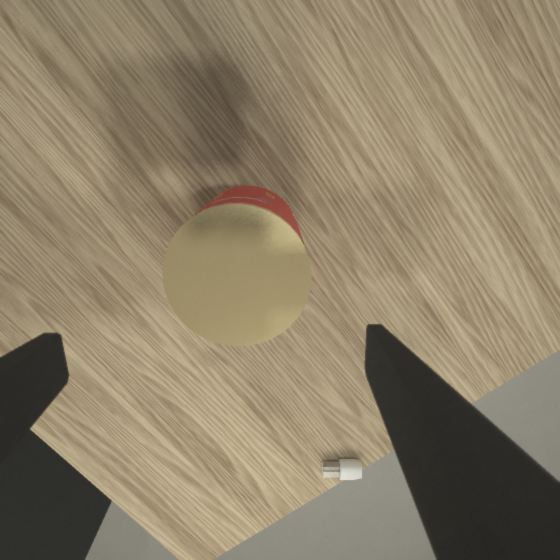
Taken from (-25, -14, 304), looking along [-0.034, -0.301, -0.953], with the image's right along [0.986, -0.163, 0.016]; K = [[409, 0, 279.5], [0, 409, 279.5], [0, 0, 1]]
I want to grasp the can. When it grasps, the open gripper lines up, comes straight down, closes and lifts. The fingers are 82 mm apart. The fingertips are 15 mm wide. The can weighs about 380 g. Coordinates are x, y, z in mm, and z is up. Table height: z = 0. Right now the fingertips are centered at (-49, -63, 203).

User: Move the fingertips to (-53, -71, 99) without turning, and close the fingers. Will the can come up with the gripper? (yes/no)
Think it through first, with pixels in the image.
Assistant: Open fingertips: (160, 273) and (317, 269)
Their height above the table: 99 mm
Way in: clear.
The fingers overlap it by 11 mm from their tips.
Width at the pads: 73 mm
Once gripped, the pads press on it head-on.
Weight: about 380 g
Center of mass: (244, 252), 1 mm horizontally from the middle of where it's gripped
The pads can hold that.
Answer: yes
